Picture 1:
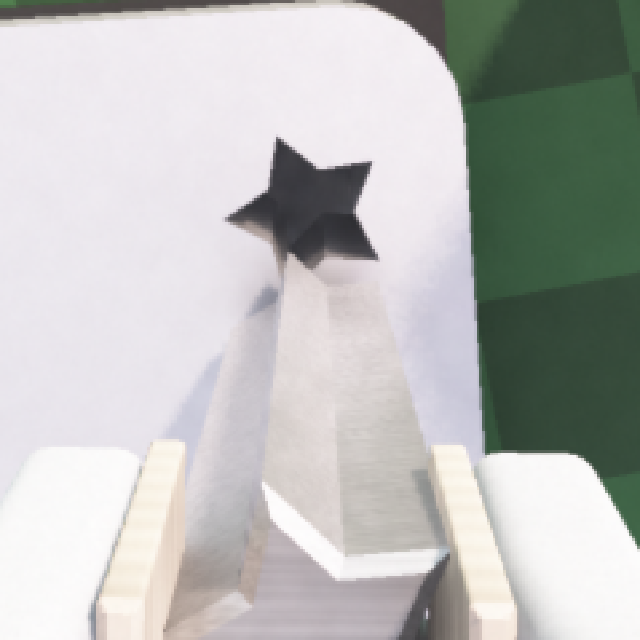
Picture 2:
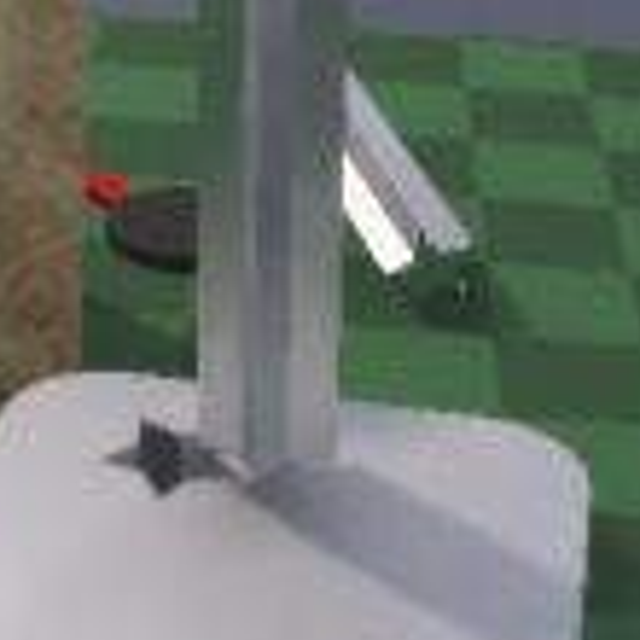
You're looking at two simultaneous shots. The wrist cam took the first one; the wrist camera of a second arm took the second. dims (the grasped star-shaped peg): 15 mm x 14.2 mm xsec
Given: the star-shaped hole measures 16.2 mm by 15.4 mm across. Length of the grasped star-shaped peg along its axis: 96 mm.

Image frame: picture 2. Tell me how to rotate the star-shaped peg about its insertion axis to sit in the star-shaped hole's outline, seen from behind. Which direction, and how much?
Counterclockwise, 4 degrees
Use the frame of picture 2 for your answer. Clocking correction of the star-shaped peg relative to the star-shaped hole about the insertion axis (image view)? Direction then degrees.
CCW 4 deg
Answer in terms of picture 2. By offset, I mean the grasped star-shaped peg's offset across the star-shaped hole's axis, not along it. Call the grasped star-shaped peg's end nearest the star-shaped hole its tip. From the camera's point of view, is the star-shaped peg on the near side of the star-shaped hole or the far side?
The near side.
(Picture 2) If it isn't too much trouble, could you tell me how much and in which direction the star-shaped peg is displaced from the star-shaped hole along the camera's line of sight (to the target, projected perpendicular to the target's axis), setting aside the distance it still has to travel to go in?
1.7 mm toward the camera
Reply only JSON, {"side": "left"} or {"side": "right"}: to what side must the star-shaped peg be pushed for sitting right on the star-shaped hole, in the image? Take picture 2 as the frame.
{"side": "left"}
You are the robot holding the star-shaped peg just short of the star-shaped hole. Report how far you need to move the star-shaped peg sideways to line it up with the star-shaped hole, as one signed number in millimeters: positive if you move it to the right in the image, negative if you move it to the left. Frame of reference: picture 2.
-10.5 mm
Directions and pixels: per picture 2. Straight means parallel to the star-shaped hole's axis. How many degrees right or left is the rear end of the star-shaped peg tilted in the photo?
3° left.
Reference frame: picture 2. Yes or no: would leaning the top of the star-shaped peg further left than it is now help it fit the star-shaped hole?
no
